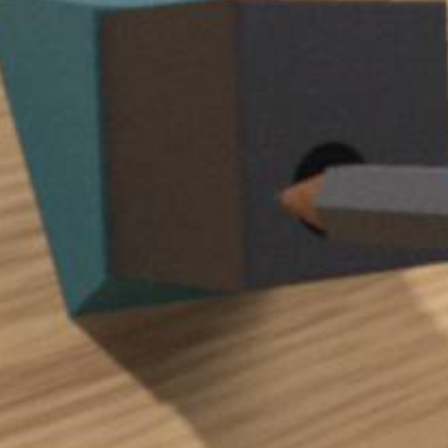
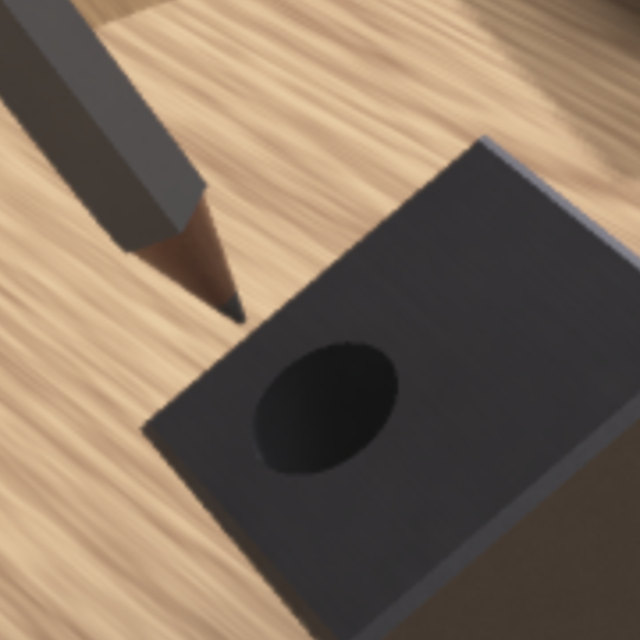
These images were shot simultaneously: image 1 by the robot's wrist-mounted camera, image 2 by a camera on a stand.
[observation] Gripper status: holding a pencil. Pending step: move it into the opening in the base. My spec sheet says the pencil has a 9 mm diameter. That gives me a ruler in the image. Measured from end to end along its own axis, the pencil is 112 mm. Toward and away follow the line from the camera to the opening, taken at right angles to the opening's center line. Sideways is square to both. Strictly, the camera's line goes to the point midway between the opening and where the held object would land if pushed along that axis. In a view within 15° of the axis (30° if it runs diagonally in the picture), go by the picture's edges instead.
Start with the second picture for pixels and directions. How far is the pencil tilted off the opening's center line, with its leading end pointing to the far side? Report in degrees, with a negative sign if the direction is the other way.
0
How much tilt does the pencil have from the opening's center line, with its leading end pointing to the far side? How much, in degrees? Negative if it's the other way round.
0
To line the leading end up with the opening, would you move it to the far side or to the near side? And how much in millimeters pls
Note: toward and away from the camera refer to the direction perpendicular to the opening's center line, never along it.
Near side, 10.0 mm
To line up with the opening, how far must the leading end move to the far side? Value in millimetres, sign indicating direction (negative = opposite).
-10.0
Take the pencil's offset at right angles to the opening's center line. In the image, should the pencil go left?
No
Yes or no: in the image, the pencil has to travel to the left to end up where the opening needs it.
No
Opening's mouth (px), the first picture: (333, 189)
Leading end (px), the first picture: (276, 198)
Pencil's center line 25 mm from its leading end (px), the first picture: (409, 205)
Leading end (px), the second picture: (241, 320)
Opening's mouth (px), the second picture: (323, 407)
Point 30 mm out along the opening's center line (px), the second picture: (122, 144)
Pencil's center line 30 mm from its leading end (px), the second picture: (39, 57)
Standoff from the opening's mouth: 2.9 mm
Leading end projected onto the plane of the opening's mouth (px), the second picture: (259, 344)
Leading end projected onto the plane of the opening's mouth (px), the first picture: (262, 197)
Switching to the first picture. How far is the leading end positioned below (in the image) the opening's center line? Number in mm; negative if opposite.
1.3
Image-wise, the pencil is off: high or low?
Low
